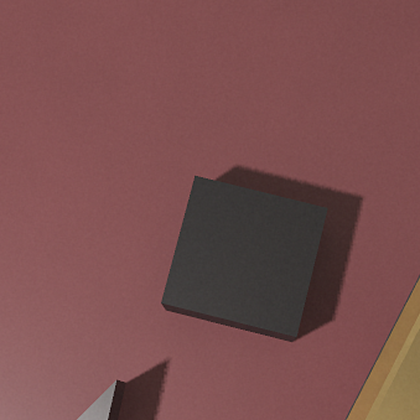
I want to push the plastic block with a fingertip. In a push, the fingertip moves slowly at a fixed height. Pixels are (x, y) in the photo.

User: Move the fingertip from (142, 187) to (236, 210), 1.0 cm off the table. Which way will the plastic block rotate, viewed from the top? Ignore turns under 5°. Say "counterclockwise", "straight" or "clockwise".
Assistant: clockwise
